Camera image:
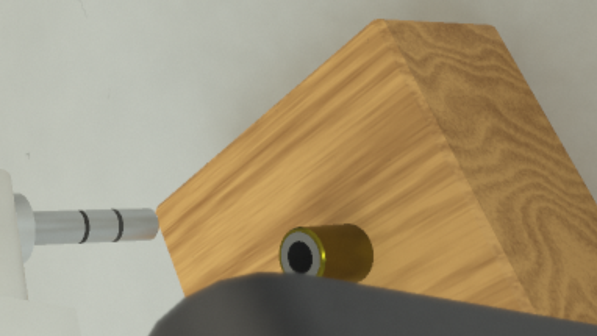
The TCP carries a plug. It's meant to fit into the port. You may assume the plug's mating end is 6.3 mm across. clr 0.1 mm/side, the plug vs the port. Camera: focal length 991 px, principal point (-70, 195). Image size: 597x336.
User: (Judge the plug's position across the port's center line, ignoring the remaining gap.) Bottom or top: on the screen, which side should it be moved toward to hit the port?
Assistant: bottom
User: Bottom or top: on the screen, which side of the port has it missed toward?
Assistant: top
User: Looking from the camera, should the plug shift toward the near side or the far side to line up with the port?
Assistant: Near side
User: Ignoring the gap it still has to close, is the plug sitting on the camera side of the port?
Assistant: No
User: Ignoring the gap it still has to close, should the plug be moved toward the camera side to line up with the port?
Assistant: Yes
